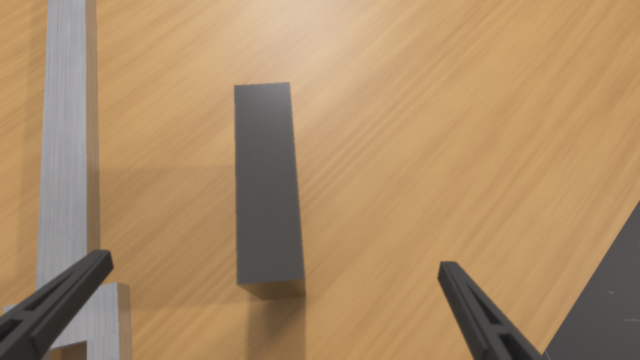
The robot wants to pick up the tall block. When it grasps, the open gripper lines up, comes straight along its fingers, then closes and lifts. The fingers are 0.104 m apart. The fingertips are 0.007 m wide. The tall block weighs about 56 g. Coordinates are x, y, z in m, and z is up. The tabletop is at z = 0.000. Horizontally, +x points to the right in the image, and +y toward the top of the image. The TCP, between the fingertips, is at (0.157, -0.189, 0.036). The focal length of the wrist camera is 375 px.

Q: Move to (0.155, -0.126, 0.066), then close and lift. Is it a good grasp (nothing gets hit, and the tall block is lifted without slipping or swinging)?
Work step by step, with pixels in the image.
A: Open fingertips: (98, 33) and (440, 48)
Their height above the table: 0.066 m
Way in: clear.
Between the pads: nothing. They close 0.008 m to the side of it.
Answer: No

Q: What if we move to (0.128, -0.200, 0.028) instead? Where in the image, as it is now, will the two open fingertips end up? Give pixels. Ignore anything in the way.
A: (23, 296) and (345, 305)

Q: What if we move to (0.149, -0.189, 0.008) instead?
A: (125, 271) and (393, 279)

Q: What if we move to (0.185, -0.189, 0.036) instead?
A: (198, 259) and (520, 269)
